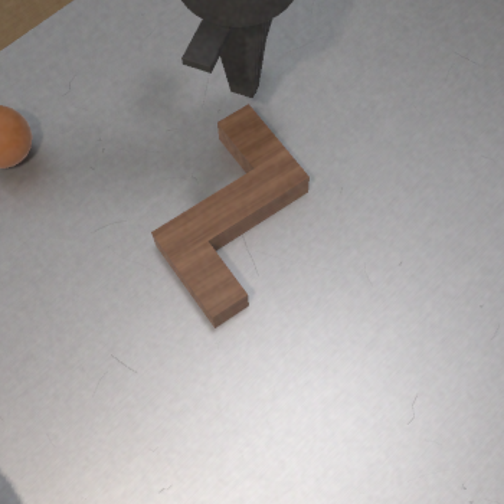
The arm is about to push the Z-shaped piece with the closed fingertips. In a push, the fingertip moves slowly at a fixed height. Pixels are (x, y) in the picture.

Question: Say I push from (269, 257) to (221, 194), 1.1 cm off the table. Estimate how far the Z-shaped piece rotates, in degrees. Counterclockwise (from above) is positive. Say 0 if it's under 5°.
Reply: 0
